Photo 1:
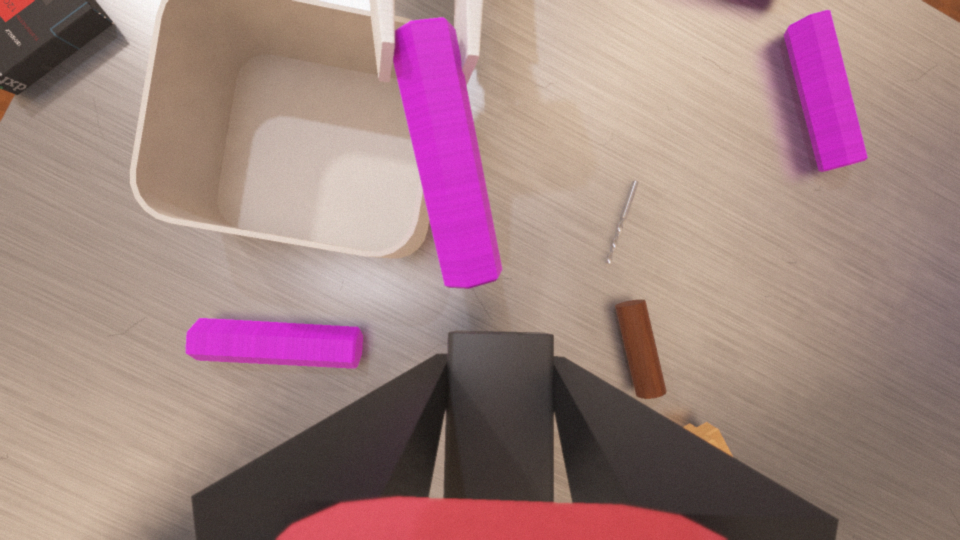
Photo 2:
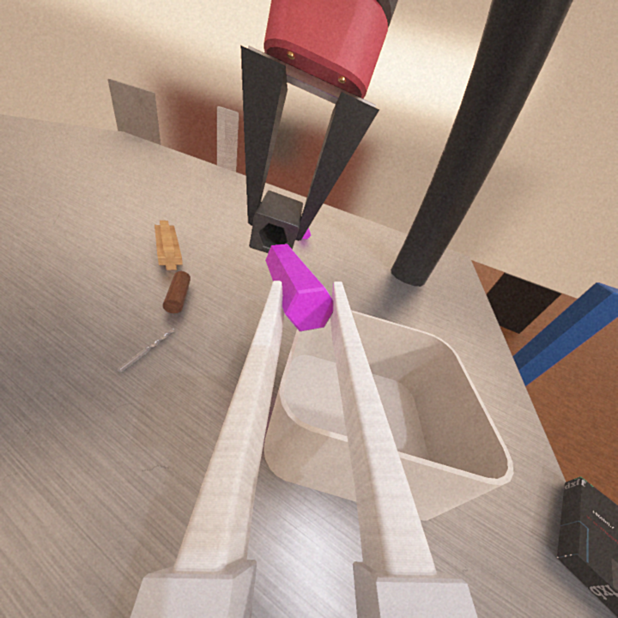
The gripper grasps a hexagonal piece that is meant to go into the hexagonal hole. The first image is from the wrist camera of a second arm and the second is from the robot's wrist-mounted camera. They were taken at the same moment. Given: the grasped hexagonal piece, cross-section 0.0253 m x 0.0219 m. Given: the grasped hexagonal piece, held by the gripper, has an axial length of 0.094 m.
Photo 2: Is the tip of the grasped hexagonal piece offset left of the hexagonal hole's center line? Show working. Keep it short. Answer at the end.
Leading end at (280, 258), hexagonal hole at (273, 237)
Gap along the axis ≈ 20.6 mm
Pushed straight in, it lands at (283, 245)
Its miss has a component of 12.5 px right
Scale that way ≈ 1.17 px/mm
Offset = 12.5 / 1.17 = 10.7 mm
Final answer: no
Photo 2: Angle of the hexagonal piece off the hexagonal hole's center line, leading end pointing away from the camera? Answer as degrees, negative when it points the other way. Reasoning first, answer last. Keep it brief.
Leading end at (280, 258)
50 mm back along its center line: (292, 278)
If it were straight, that would be at (270, 298)
The difference has a component of 21.2 px towards the camera
At about 1.19 px/mm, that's 21.2 / 1.19 = 17.8 mm
Its rear end leans asin(17.8 / 50) = 21° that way, so its leading end points away from the camera
Final answer: 21
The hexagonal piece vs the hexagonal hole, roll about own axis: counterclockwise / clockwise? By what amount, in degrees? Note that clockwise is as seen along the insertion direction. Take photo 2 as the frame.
19° counterclockwise
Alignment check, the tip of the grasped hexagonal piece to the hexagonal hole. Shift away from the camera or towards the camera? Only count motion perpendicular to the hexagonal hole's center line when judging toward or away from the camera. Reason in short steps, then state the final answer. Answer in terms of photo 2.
Photo 2: leading end at (280, 258), hexagonal hole at (273, 237)
Photo 1: leading end at (474, 280), hexagonal hole at (500, 332)
Let g be the gap along the axis, d the offset away from photo 2's camera, and s the offset to the right in photo 2
s ≈ 10.7 mm
In photo 2 it looks 12.8 mm out along the axis: 0.48 g + 0.87 d - 0.05 s = 12.8
In photo 1 it looks 20.6 mm out along the axis: 1.0 g + 0.02 d = 20.6
Solving: g = 20.5 mm, d = 4.0 mm
Final answer: towards
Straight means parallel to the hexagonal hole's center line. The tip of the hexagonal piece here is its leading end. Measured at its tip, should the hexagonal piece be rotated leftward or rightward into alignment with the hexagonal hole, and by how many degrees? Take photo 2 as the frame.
Rightward, 11°
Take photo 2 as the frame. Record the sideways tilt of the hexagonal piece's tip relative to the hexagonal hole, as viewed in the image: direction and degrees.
Left, 11°
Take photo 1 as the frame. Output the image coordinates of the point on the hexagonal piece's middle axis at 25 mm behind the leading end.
(462, 220)
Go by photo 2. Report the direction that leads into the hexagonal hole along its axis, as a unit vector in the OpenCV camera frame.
[0.06, -0.68, 0.73]
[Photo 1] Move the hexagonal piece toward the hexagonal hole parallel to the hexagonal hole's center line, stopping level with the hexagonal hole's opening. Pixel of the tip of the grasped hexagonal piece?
(473, 331)
